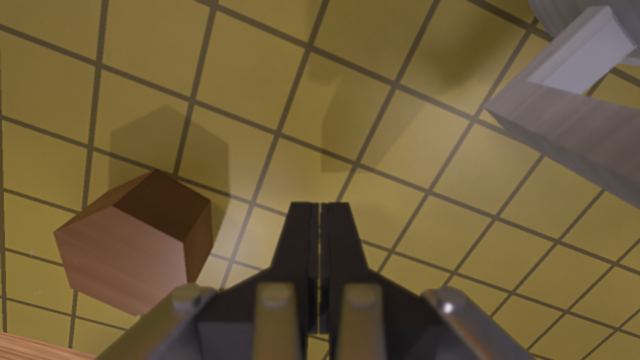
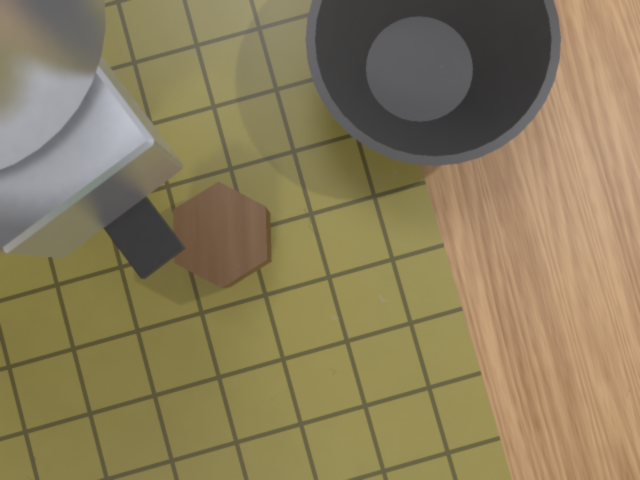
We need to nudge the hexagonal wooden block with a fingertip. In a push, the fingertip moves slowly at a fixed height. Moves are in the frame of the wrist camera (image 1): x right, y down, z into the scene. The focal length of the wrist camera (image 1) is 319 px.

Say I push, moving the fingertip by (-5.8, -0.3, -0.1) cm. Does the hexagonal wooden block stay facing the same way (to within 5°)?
No

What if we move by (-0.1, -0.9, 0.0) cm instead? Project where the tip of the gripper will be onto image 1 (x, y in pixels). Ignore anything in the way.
(317, 194)

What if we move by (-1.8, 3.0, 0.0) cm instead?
(257, 330)

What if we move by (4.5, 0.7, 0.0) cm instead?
(475, 252)

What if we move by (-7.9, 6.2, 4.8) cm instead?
(140, 351)

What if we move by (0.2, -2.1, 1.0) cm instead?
(326, 157)

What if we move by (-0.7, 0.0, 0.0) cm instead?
(297, 227)
